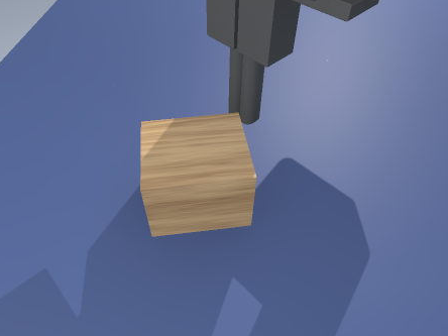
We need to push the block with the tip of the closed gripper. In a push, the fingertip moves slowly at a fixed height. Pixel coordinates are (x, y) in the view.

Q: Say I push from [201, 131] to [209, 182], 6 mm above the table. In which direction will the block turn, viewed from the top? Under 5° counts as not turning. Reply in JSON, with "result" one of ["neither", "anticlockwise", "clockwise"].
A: {"result": "clockwise"}
